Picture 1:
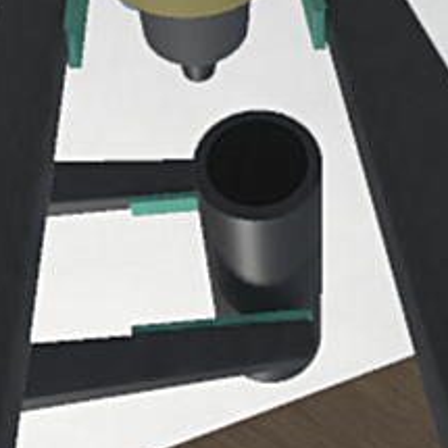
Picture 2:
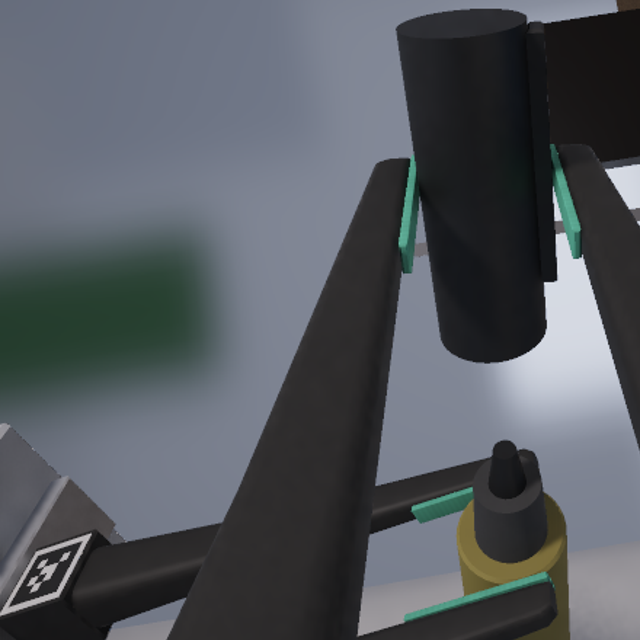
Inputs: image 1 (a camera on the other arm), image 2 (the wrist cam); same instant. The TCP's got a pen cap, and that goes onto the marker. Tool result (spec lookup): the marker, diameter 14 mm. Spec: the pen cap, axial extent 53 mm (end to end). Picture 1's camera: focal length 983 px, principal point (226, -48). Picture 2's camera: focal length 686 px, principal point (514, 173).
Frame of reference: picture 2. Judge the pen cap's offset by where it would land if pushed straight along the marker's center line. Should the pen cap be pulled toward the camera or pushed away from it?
pulled
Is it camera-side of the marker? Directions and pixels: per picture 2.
No.
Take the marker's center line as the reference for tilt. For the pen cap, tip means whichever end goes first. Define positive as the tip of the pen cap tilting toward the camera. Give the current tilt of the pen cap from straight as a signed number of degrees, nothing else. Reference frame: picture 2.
2
